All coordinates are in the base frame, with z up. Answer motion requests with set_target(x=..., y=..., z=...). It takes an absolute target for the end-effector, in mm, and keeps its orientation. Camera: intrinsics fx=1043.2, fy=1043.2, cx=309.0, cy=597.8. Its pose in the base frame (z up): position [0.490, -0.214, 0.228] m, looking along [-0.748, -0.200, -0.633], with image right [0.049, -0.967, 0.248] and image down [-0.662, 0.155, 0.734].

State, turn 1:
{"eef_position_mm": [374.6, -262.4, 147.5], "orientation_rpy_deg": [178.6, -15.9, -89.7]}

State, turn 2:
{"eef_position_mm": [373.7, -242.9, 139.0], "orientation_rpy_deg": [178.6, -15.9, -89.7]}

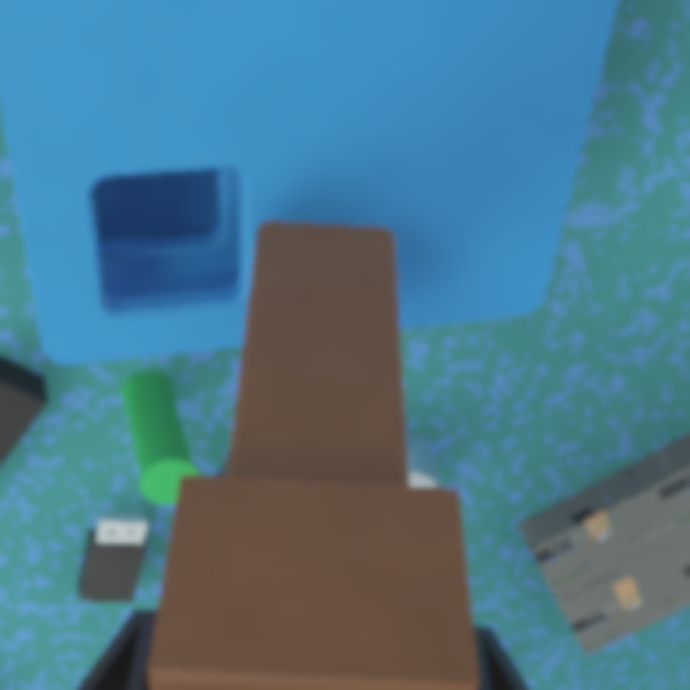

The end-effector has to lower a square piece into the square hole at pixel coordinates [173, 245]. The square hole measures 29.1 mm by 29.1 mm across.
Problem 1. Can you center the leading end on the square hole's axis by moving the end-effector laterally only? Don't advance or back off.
set_target(x=382.1, y=-213.4, z=139.0)
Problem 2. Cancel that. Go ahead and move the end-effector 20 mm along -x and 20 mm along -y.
set_target(x=353.7, y=-262.9, z=139.0)
